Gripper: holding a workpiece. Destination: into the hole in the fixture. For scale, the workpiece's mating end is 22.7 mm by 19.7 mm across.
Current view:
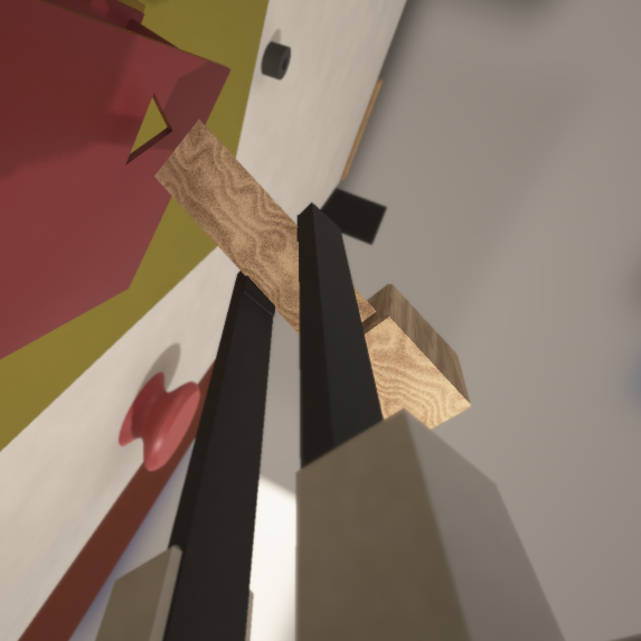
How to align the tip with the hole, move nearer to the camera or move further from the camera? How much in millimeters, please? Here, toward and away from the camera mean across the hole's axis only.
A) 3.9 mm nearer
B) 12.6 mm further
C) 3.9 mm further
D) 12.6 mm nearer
A
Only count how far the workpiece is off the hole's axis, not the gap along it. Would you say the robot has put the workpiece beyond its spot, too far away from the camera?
Yes
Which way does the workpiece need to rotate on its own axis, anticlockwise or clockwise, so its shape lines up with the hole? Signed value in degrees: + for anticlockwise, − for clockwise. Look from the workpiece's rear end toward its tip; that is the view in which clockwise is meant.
2
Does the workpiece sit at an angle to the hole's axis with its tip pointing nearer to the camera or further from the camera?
nearer
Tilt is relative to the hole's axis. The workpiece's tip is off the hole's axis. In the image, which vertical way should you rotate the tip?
Down
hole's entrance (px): [151, 130]
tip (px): [185, 148]
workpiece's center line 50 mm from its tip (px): [294, 267]
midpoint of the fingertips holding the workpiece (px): [286, 251]
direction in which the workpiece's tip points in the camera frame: [-0.67, -0.74, 0.02]
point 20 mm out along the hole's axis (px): [203, 166]
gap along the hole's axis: 10.8 mm
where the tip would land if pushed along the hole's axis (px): [158, 130]
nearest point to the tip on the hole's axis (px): [179, 149]
